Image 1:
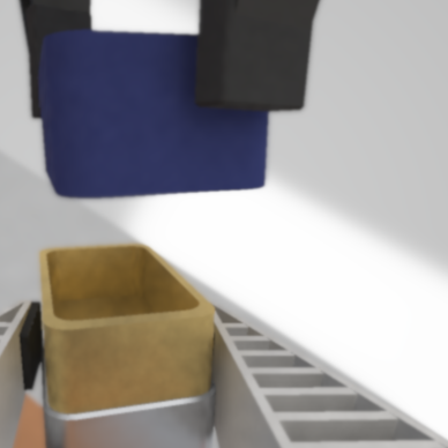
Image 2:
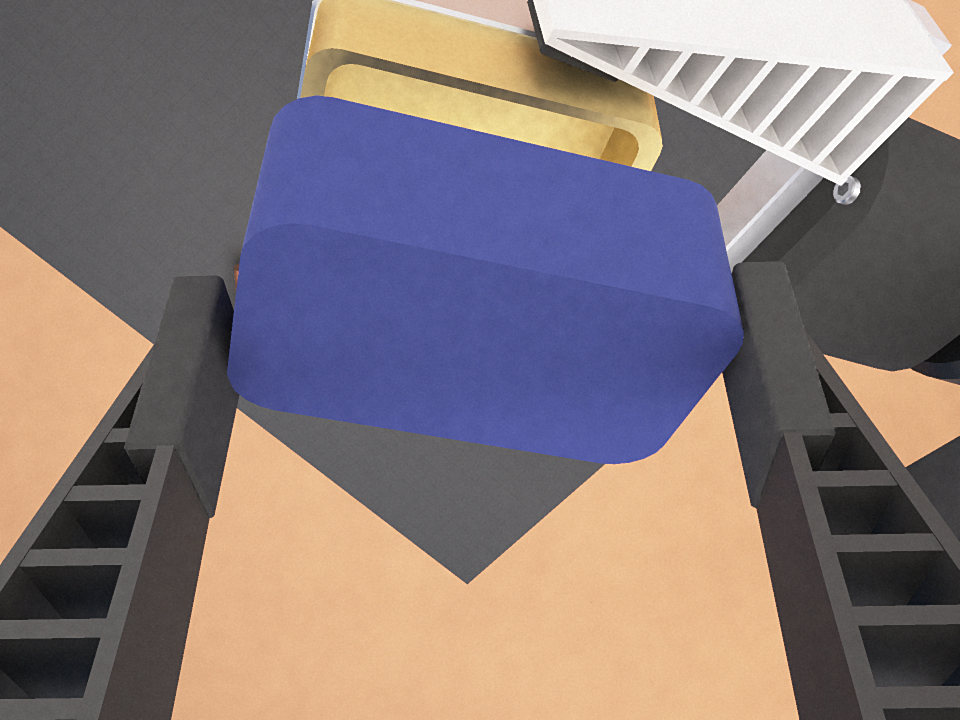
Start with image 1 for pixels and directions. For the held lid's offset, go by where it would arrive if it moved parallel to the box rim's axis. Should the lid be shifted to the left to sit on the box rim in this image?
Yes
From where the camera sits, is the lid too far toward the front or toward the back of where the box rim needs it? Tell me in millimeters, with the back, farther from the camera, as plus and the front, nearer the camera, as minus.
+1.0 mm
